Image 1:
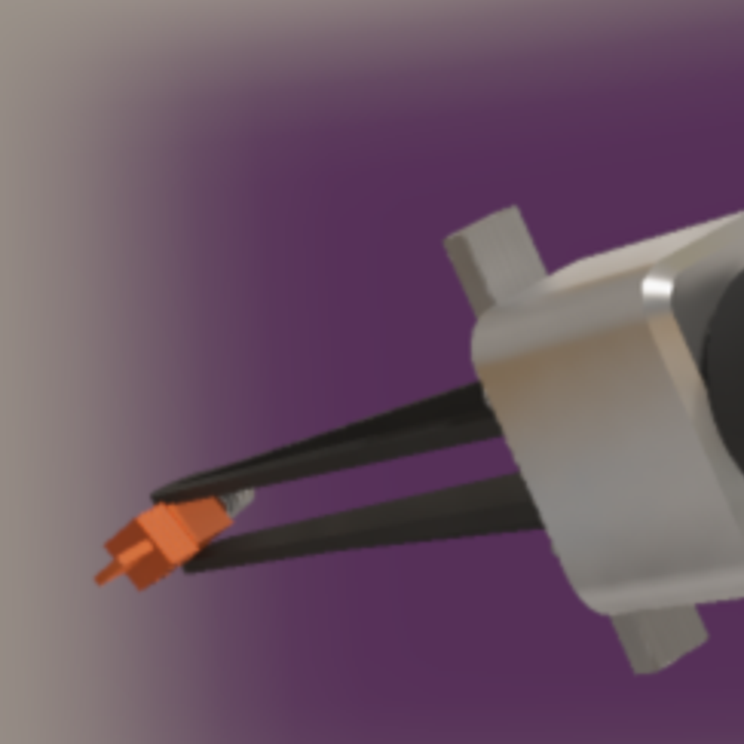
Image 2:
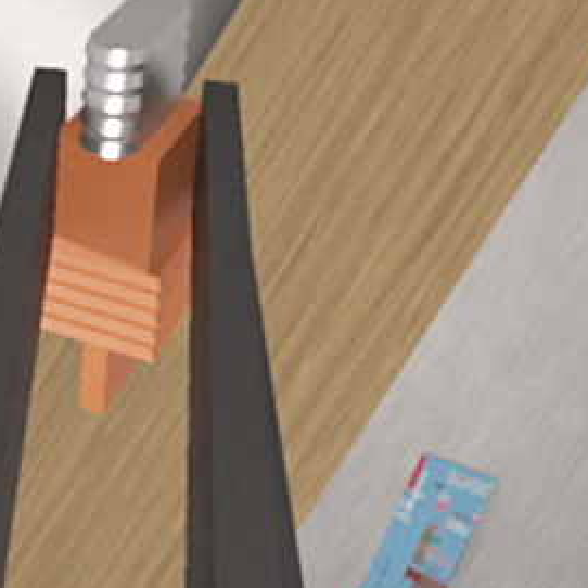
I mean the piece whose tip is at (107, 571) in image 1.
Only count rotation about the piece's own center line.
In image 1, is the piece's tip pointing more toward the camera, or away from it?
toward

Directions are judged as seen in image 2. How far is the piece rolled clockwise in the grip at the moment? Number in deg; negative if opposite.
20

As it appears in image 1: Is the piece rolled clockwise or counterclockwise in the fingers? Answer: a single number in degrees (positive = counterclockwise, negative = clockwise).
20

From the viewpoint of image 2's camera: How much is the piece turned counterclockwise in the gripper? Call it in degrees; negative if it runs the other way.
-20
